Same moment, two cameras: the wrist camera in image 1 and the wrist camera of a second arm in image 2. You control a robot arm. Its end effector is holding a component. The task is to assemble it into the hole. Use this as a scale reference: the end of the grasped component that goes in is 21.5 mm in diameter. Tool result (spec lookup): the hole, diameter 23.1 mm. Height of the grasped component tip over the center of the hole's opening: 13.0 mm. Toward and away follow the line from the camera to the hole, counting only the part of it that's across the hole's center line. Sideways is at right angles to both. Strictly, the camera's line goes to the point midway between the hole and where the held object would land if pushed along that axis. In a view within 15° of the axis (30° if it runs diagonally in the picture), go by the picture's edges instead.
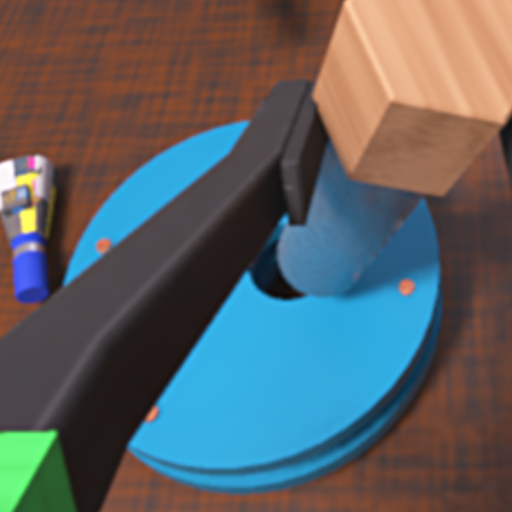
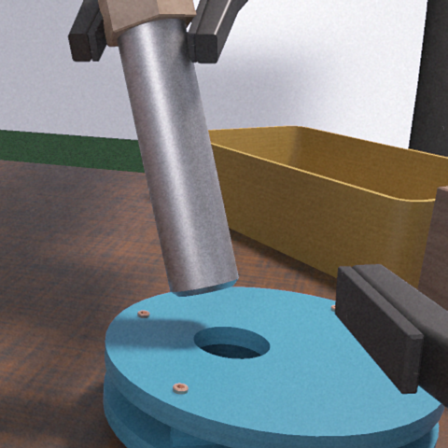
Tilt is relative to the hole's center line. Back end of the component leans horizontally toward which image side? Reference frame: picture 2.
Left

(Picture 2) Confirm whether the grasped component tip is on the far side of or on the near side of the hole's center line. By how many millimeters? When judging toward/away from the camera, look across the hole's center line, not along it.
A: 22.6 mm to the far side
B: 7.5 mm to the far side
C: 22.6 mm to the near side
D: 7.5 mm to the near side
B

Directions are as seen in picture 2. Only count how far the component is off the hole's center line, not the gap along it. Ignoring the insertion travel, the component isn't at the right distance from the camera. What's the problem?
It's too far from the camera.

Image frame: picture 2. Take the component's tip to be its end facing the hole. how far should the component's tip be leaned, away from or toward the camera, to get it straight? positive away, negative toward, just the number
+15.3°

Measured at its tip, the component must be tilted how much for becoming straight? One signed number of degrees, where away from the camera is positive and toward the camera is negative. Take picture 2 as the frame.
+15.3°

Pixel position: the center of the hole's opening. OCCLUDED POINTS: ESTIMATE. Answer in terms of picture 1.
[291, 259]

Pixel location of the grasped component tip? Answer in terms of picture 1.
[321, 255]

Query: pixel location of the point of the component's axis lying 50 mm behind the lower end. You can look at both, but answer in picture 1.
[362, 183]

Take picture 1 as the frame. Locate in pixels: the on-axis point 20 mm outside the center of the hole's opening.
[277, 219]

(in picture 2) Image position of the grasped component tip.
[205, 290]

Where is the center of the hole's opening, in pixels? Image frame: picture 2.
[231, 342]

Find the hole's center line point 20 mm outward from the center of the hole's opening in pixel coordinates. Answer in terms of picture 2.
[237, 280]

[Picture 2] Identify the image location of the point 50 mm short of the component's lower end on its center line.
[172, 133]

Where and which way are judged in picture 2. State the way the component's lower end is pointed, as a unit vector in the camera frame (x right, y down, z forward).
[0.21, 0.98, 0.03]

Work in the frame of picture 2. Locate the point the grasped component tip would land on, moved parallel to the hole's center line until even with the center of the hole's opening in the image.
[202, 328]

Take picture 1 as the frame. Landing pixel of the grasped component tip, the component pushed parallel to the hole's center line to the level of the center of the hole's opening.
[328, 280]

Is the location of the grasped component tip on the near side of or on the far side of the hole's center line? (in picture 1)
Near side
